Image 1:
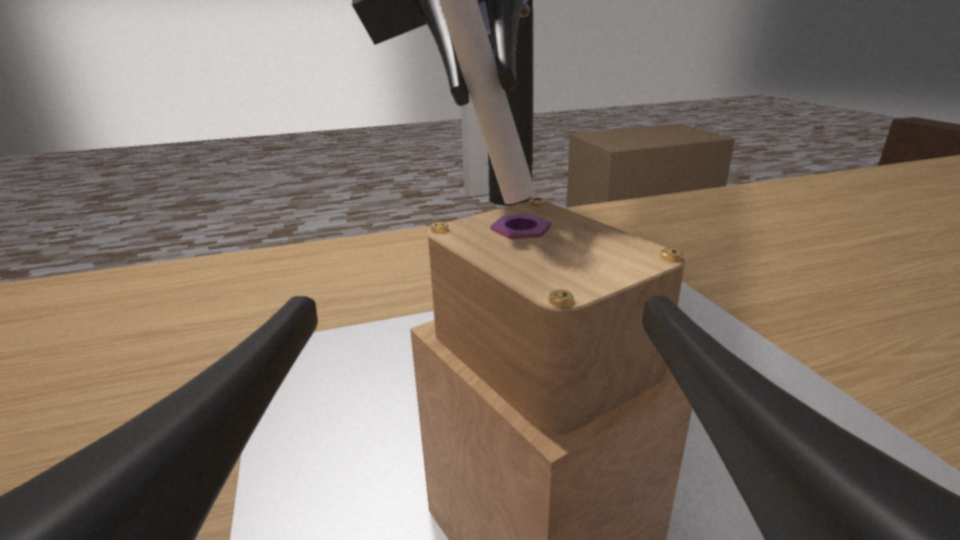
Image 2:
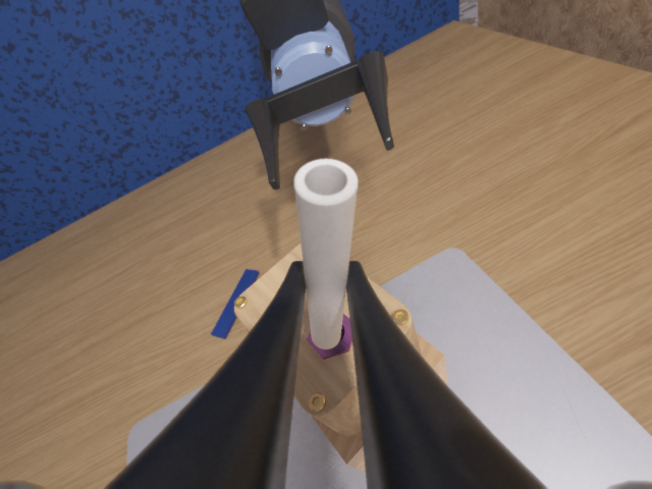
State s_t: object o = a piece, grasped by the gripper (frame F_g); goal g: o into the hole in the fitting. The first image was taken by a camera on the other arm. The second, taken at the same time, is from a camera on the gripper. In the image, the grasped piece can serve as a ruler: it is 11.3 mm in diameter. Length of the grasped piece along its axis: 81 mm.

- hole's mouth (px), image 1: (520, 224)
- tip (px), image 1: (520, 197)
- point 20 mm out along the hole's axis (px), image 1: (521, 167)
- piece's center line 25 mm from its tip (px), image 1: (498, 127)
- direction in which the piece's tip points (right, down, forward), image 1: [0.32, 0.90, 0.30]
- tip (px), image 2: (325, 334)
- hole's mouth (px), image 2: (331, 332)
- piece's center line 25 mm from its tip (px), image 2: (325, 307)
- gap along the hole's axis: 8.1 mm
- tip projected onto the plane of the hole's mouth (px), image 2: (332, 342)
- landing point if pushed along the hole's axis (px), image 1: (520, 219)
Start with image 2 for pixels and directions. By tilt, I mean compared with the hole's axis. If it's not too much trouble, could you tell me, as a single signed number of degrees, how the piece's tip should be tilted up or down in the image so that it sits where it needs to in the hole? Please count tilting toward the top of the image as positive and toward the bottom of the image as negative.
-5.4°
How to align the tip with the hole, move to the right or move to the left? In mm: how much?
left, 0.4 mm
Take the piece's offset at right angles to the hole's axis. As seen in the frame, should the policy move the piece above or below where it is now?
Above
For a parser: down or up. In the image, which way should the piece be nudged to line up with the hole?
up
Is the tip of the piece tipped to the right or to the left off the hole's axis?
left
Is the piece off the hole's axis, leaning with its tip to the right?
no
